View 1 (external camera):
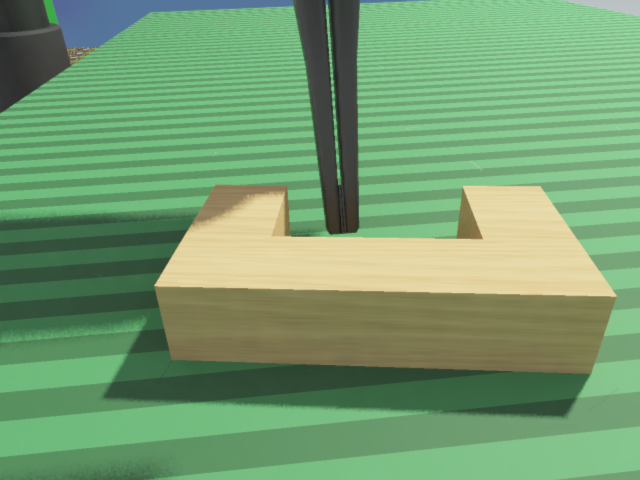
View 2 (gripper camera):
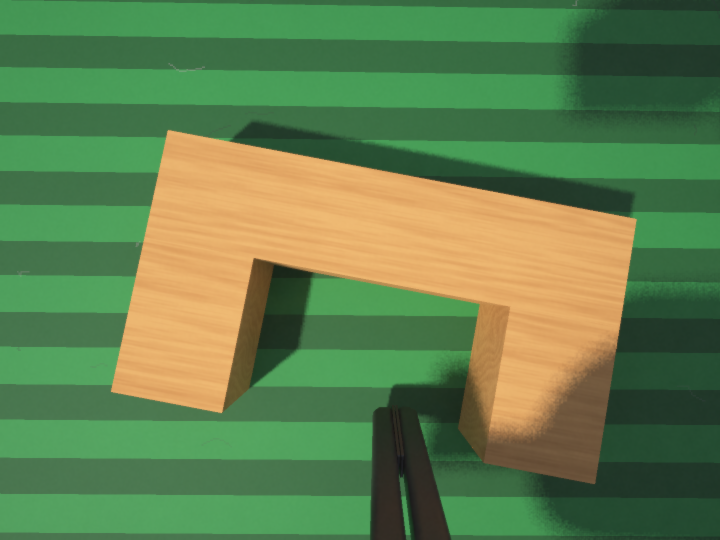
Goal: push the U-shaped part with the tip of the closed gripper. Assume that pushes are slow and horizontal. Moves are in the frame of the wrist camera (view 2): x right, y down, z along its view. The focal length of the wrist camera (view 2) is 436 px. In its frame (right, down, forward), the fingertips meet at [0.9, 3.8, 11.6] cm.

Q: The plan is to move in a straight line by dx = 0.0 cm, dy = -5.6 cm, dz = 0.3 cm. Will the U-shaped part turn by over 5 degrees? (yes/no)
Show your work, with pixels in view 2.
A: The push goes from [394, 415] to [391, 207].
In view 2, it goes mostly up.
The center of mass is at [379, 280].
The push's line passes right of the center of mass.
Pushing up, right of the center of mass, turns it counterclockwise.
Answer: yes
